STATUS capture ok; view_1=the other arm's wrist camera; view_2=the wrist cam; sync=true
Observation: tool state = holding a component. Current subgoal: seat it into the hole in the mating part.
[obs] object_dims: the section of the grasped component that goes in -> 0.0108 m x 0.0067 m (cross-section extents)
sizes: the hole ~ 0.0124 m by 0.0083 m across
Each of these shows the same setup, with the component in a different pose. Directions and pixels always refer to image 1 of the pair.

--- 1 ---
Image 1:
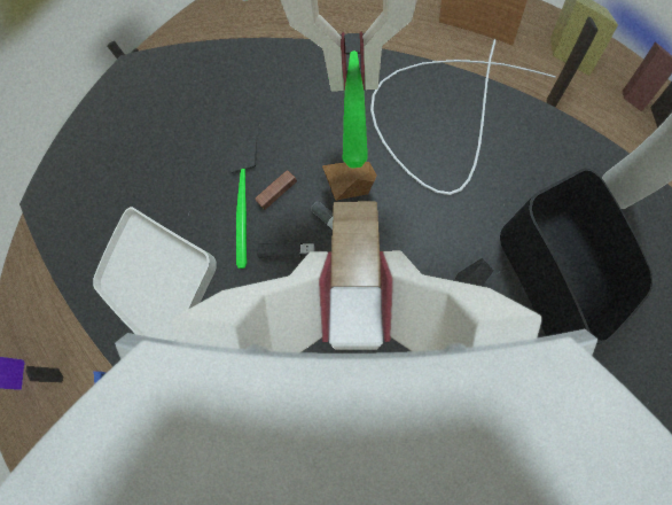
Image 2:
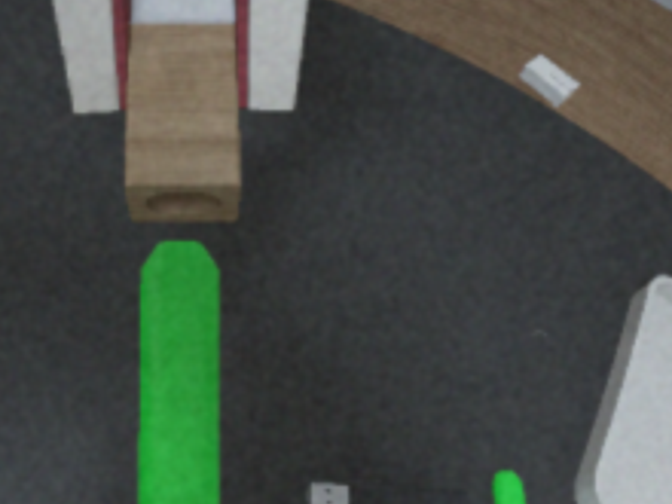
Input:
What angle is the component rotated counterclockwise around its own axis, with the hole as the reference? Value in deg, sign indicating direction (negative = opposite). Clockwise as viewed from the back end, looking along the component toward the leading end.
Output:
-1.6
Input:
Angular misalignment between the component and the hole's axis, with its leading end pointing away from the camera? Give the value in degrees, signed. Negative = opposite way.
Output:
0.0
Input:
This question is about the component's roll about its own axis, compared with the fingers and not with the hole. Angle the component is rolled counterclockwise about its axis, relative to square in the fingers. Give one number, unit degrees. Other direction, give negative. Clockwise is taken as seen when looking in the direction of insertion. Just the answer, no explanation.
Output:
0.0
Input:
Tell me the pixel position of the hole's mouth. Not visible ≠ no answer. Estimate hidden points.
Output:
(355, 211)
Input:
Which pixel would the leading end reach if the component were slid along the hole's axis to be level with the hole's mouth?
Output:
(355, 191)

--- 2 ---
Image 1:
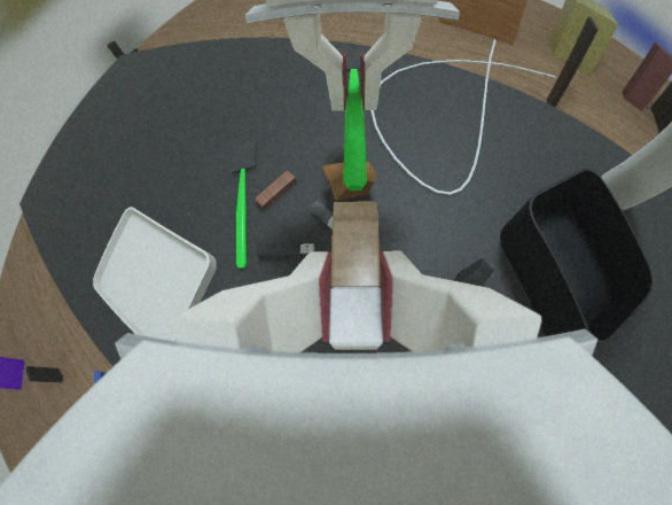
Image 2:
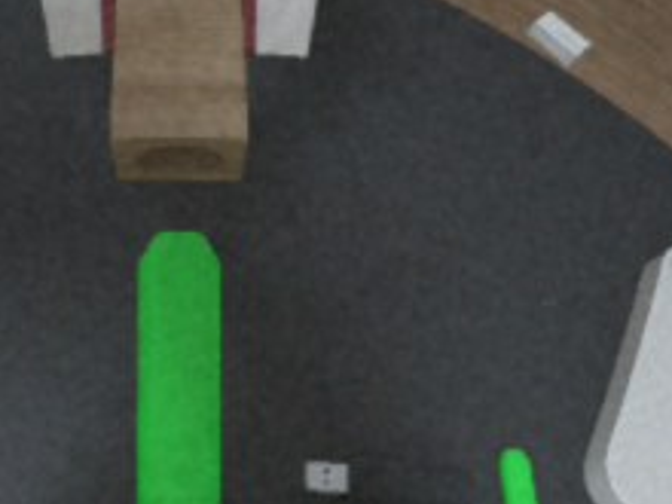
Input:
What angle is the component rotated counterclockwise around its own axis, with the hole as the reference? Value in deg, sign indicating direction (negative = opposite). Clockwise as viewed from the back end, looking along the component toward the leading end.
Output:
0.0
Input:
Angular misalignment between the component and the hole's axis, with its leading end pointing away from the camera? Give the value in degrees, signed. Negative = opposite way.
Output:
0.0
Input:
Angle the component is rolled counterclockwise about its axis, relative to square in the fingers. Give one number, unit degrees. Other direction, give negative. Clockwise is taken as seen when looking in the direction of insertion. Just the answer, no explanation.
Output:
0.0
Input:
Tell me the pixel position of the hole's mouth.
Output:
(355, 211)
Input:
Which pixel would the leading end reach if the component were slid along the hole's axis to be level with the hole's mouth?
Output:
(355, 211)

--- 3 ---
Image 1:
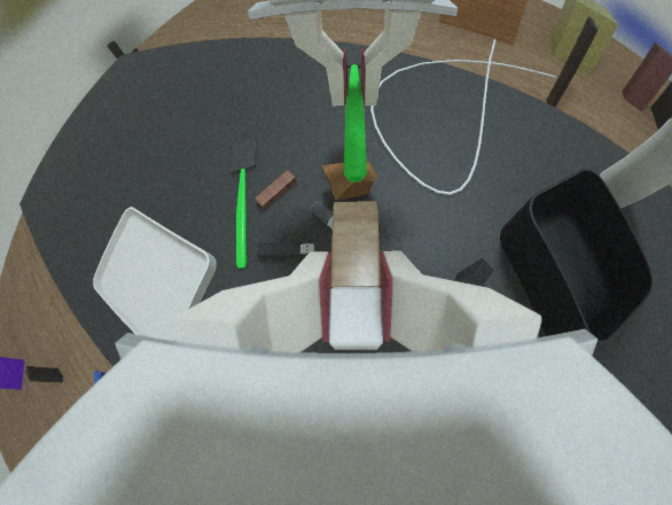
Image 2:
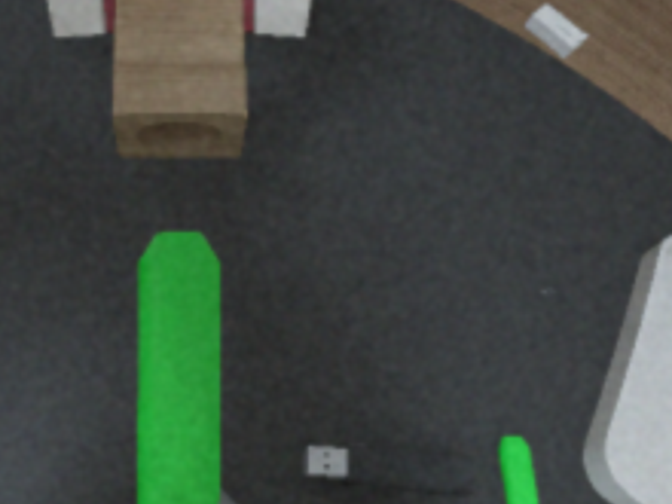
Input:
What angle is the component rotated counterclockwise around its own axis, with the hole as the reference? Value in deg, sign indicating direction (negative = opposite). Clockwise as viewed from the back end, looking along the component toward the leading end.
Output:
0.0
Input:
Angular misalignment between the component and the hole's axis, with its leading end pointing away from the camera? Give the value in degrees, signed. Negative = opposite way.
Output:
0.0
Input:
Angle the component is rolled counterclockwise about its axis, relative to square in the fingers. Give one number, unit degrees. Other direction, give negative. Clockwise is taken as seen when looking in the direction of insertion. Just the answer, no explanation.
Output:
0.0
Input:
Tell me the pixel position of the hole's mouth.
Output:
(355, 211)
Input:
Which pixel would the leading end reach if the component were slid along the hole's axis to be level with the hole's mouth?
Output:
(355, 210)

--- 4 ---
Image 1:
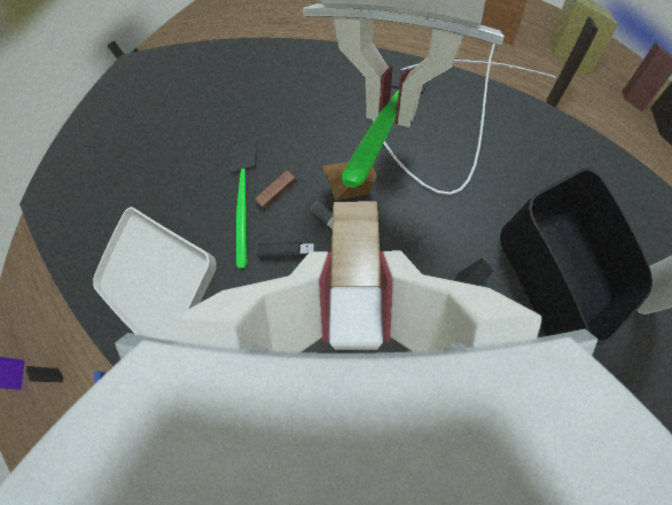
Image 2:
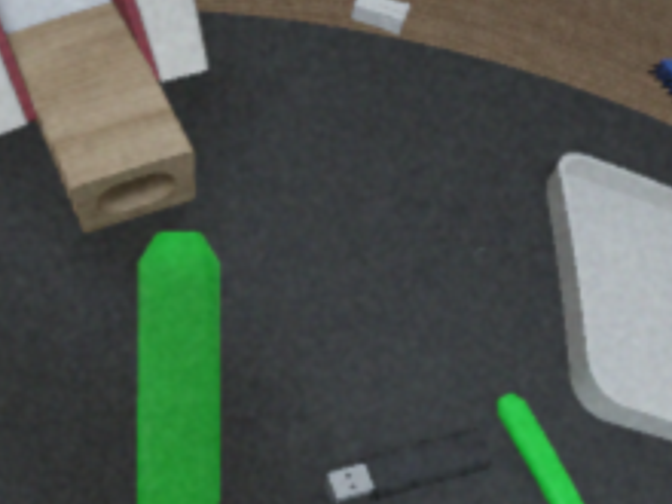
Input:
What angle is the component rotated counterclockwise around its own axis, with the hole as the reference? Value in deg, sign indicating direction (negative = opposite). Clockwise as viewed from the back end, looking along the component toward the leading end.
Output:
0.0
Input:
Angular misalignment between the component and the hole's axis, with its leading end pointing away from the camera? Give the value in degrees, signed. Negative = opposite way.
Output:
-7.7
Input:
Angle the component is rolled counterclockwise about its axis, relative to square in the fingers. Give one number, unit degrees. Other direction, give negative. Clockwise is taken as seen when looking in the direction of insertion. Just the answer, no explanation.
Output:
0.0
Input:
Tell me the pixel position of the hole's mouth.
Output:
(355, 211)
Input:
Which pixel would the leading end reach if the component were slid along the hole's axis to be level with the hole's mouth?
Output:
(349, 205)

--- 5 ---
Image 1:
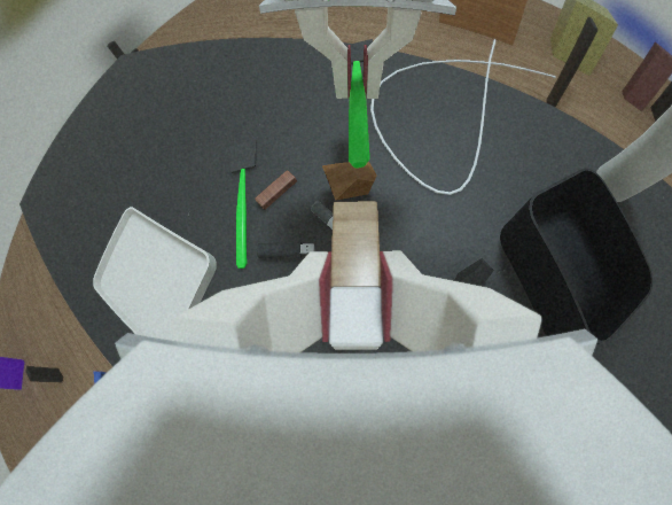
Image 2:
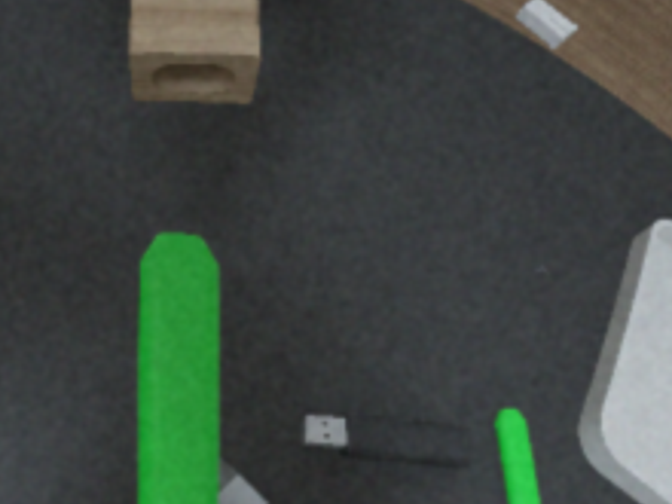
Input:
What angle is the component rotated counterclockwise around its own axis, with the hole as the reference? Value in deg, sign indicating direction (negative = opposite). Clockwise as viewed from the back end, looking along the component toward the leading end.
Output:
-16.3
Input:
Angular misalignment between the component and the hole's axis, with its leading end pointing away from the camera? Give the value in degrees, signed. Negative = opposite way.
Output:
0.0
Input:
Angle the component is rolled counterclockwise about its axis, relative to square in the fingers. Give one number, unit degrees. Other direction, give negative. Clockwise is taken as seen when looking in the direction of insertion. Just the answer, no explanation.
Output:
-17.4
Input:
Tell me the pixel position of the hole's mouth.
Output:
(355, 211)
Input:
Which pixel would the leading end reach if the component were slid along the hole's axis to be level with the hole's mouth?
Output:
(360, 212)

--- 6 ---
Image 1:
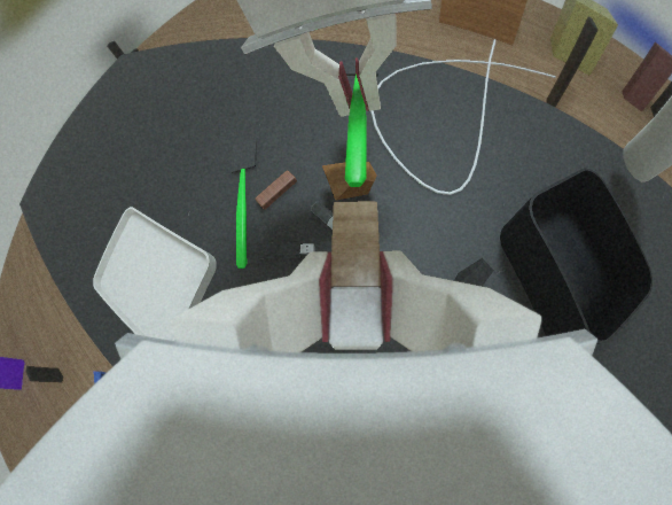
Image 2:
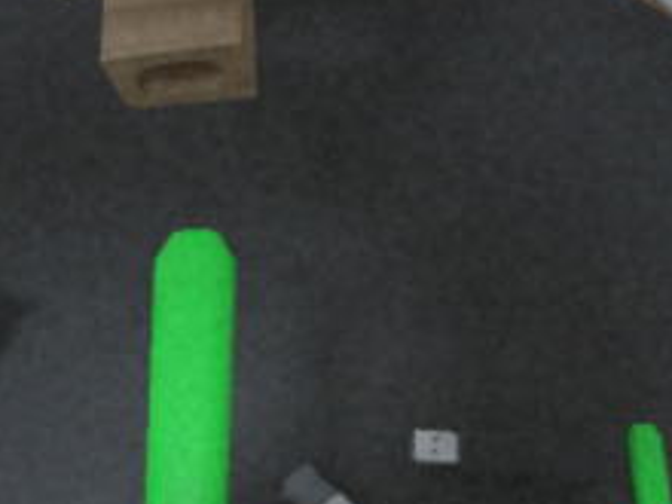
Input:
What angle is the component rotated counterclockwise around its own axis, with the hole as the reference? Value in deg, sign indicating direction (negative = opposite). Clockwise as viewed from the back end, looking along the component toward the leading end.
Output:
-0.5
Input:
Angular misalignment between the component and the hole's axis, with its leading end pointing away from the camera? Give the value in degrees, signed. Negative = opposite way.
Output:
-0.2
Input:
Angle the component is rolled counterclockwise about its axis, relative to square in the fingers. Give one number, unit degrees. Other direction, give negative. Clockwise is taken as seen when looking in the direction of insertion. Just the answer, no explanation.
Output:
12.6
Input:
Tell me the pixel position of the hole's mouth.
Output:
(355, 211)
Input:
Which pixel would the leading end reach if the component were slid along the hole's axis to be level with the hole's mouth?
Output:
(355, 221)
